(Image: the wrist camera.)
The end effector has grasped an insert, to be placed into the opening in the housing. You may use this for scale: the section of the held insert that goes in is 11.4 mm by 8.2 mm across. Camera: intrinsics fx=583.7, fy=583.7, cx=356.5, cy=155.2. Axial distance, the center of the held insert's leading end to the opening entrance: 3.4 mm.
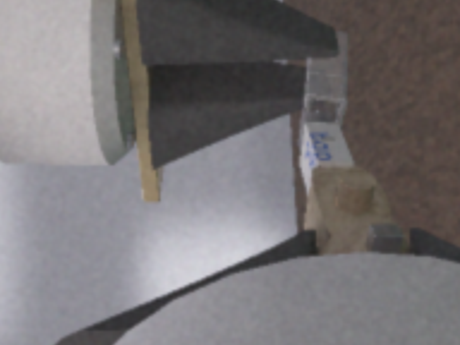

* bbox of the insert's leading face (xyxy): [298, 110, 328, 143]
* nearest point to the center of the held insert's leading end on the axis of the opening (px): (323, 124)
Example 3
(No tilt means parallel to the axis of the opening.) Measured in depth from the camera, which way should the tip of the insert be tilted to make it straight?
Toward the camera
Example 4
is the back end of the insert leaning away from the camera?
no
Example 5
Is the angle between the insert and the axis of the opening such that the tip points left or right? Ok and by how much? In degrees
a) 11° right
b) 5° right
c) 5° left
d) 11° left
d
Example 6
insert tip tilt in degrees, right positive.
-11
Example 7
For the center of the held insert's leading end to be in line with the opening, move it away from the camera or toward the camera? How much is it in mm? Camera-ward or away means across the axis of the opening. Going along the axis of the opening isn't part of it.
toward, 1.5 mm
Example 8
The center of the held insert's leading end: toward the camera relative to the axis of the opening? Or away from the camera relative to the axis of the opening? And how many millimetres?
away, 1.5 mm
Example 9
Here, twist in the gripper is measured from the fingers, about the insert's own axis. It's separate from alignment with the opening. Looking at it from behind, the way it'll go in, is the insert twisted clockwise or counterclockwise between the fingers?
clockwise
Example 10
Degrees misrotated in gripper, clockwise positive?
+10°
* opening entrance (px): (323, 116)
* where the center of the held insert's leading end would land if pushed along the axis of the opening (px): (313, 119)
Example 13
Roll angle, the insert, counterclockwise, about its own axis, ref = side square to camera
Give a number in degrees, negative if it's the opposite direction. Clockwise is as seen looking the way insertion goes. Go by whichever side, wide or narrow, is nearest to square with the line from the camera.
-22
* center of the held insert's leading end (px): (313, 127)
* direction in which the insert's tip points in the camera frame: [-0.22, -0.52, 0.82]
